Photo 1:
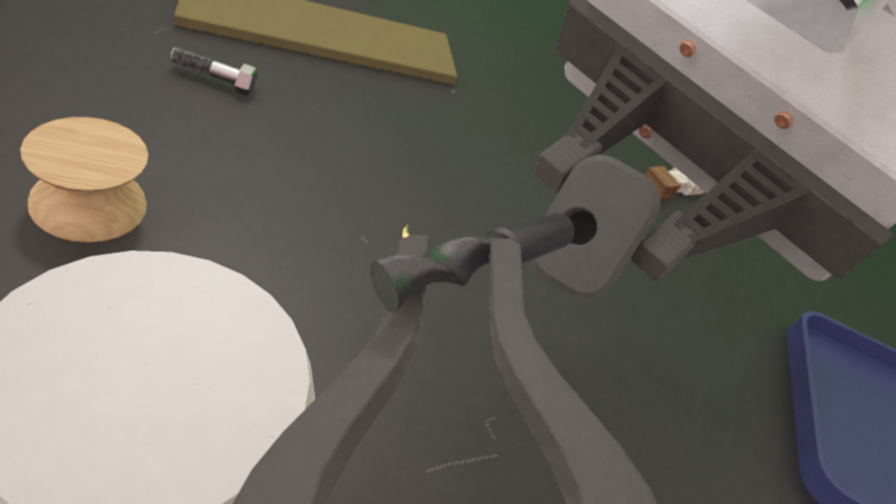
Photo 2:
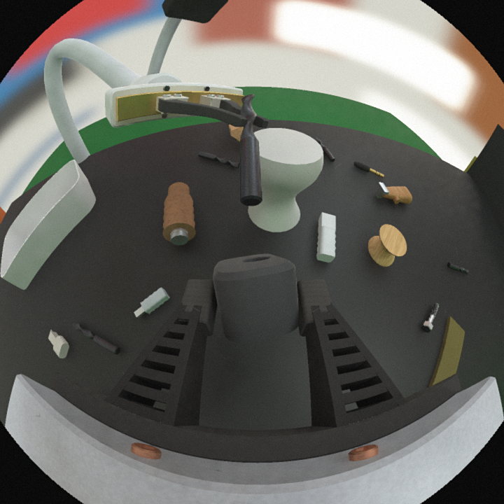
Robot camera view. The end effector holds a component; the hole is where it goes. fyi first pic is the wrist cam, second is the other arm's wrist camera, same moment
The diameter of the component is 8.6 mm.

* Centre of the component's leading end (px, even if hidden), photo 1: (558, 230)
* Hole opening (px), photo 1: (577, 226)
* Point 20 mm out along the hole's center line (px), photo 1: (570, 224)
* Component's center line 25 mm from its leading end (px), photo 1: (513, 244)
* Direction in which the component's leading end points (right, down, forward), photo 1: [0.51, -0.15, 0.85]
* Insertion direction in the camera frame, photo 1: [0.27, -0.01, 0.96]
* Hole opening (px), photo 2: (256, 259)
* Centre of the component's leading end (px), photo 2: (251, 202)
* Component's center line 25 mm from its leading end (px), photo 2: (249, 152)
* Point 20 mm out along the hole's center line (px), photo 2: (248, 205)
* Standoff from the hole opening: 21.3 mm
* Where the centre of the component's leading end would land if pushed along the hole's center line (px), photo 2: (259, 257)
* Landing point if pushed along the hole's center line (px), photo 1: (567, 231)
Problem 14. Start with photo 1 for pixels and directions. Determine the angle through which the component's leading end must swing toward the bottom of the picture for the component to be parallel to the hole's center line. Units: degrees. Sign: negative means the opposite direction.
+8.0
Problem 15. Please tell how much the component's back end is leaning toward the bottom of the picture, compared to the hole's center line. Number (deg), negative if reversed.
+8.0
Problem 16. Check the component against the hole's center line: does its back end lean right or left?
Left
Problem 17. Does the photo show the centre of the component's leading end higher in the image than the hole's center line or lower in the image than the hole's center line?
Lower
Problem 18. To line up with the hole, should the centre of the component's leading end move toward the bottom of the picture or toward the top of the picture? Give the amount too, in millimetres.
1.4 mm up
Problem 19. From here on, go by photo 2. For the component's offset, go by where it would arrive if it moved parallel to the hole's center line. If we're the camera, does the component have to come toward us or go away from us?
toward us
